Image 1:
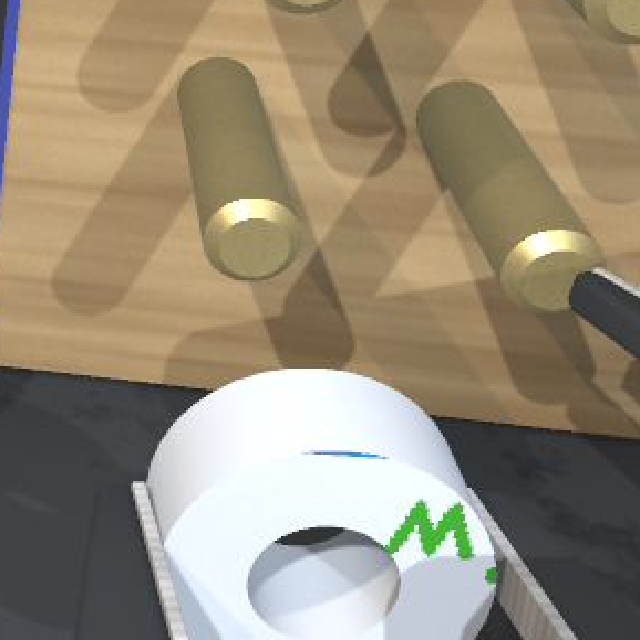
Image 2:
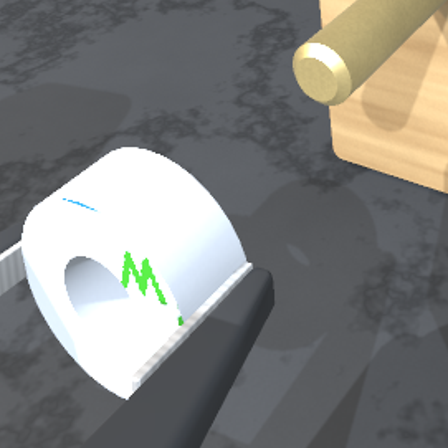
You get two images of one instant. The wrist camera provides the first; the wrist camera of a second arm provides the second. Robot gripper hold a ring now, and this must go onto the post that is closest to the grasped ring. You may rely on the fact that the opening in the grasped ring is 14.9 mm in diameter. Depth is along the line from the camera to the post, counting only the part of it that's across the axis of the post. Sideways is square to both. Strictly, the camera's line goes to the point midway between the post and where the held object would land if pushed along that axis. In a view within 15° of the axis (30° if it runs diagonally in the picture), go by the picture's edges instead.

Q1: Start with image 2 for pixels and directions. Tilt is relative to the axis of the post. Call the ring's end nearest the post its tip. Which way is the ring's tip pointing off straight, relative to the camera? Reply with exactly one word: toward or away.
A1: away

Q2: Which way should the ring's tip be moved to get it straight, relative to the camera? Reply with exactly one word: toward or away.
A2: toward

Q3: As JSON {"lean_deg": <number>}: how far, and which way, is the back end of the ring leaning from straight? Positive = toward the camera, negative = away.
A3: {"lean_deg": 2}

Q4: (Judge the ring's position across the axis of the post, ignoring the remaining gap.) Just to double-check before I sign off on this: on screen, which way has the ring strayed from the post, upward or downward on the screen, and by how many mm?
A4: Downward, 3.2 mm

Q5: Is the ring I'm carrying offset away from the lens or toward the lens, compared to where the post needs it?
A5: It's offset away from the lens.

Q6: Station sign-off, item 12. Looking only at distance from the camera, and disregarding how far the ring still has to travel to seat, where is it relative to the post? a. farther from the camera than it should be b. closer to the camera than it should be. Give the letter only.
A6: a

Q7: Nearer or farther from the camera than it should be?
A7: farther
